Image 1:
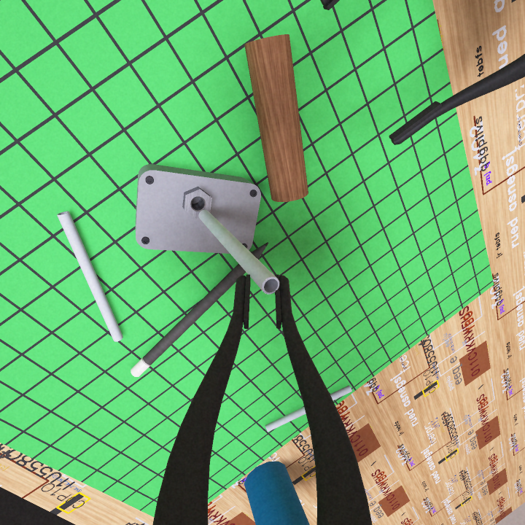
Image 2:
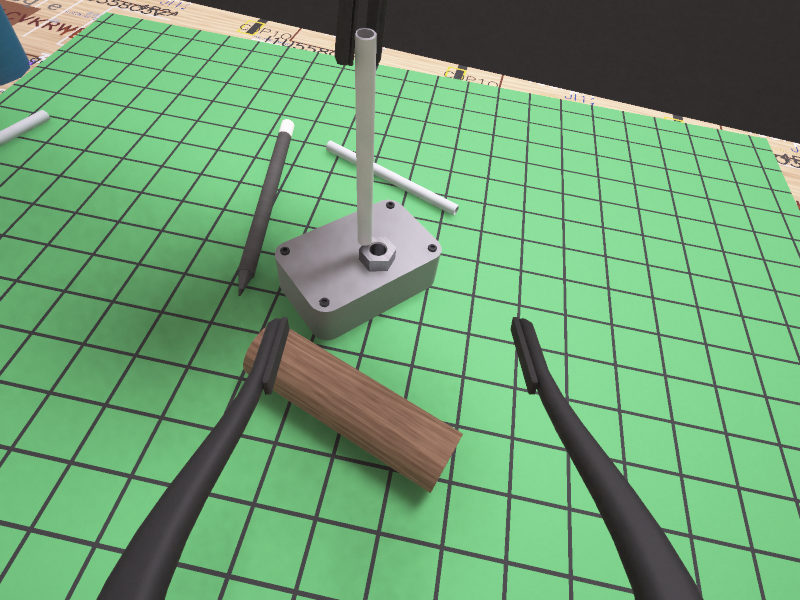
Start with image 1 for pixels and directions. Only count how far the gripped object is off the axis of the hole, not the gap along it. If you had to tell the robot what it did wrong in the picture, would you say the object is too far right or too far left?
I'd say it's too far right.
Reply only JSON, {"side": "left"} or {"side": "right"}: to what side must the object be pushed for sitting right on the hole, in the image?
{"side": "left"}
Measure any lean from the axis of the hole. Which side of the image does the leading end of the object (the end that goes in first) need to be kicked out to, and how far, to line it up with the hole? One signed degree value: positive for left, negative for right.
-3°
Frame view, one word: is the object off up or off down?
down
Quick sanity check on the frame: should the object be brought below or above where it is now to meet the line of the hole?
Above
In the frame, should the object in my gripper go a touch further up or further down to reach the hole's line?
up
